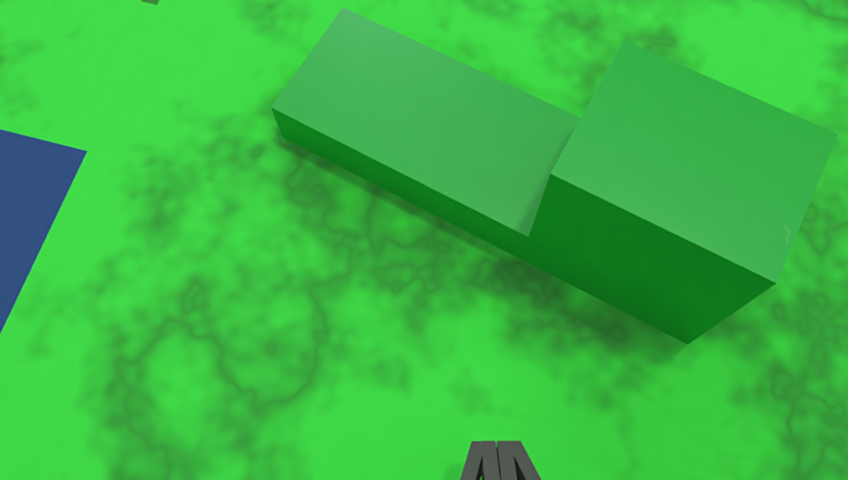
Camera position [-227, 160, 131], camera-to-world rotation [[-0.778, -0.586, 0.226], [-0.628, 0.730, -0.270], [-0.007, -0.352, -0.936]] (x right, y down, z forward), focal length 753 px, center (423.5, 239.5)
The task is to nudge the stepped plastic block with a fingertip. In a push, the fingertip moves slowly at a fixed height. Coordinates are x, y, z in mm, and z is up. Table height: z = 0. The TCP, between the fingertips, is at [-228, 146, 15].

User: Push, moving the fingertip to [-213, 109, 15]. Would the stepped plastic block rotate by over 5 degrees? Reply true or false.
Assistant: false

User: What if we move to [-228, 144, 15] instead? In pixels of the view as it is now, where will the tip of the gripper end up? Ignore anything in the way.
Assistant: [501, 442]
